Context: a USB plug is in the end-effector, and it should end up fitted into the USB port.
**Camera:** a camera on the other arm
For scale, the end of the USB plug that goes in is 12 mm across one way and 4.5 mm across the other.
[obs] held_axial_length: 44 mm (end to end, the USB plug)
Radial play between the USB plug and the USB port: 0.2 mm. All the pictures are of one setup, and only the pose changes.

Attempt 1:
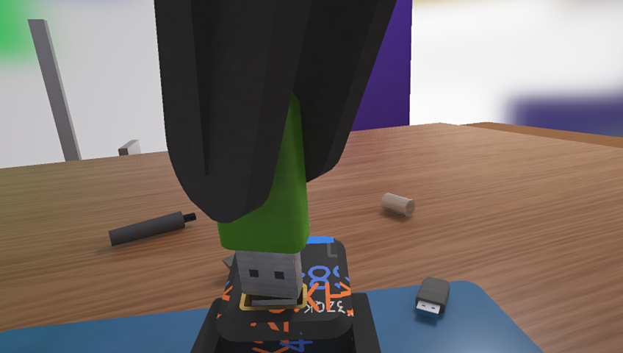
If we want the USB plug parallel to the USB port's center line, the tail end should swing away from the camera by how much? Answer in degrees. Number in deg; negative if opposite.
-10

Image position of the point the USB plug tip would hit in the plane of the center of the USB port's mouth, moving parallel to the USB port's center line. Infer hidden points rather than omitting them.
[274, 296]

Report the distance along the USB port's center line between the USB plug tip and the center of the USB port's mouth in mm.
2.2 mm

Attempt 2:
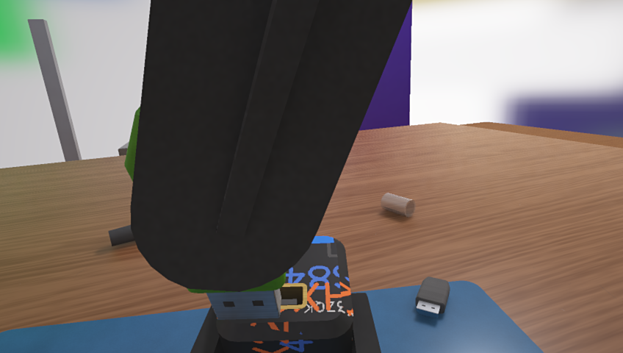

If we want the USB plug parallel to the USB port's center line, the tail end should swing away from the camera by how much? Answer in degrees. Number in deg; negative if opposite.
7

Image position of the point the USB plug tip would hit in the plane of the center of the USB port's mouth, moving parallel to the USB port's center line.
[252, 316]

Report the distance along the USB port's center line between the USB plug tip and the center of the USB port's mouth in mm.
2.6 mm

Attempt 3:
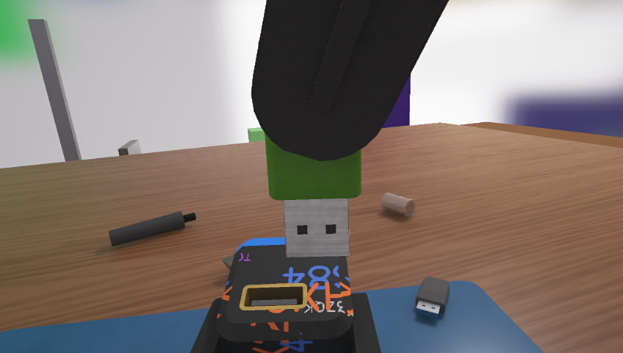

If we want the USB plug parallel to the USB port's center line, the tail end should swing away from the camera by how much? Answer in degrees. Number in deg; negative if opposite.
-18

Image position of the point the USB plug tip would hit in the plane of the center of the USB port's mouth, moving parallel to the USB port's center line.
[319, 293]

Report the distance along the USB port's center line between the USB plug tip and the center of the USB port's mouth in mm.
12.1 mm

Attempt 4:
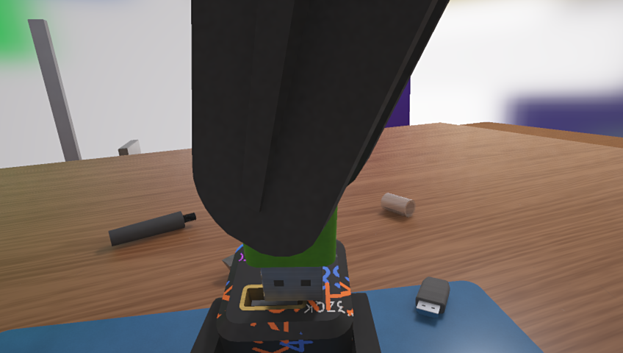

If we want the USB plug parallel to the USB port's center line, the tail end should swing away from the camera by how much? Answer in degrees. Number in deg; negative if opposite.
2

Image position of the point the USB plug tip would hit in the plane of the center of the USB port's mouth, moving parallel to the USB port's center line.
[294, 295]

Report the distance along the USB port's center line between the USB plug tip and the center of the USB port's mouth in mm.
1.0 mm

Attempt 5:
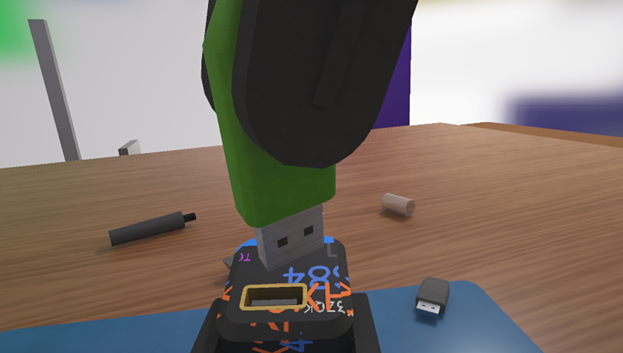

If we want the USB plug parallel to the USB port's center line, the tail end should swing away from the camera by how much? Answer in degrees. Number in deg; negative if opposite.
1

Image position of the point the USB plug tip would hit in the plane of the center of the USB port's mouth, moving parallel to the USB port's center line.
[296, 296]

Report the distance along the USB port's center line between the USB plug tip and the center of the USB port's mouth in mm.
12.9 mm

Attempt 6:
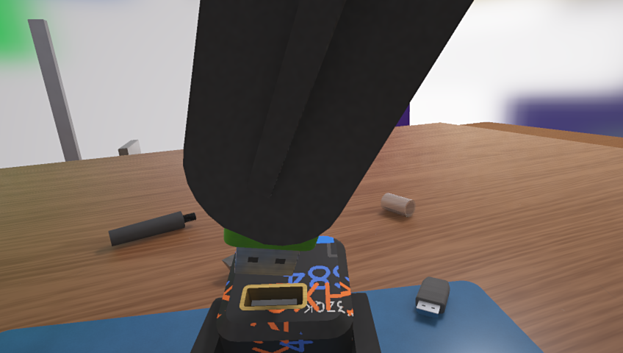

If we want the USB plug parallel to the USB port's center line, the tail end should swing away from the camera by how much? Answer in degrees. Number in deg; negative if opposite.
15

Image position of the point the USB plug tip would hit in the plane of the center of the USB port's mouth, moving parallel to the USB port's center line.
[267, 286]

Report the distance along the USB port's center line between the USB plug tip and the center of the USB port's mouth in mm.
6.3 mm

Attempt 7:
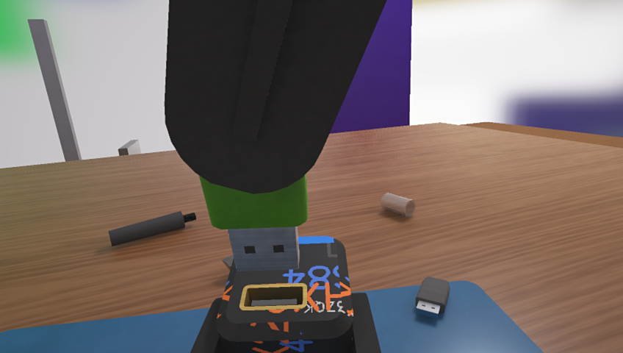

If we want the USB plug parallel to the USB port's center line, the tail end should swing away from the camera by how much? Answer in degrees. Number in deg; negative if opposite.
0

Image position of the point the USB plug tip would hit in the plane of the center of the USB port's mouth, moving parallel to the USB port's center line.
[274, 296]

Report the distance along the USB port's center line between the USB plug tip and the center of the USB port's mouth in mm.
10.0 mm

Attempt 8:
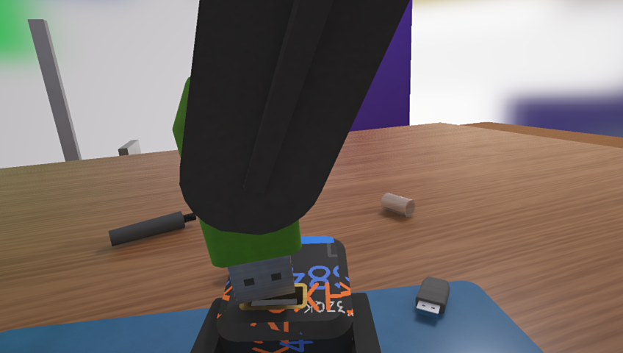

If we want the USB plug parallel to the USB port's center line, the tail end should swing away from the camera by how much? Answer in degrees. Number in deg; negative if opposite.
-2

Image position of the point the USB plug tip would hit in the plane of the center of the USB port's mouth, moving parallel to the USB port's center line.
[267, 297]

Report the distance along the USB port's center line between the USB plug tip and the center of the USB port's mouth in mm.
2.2 mm
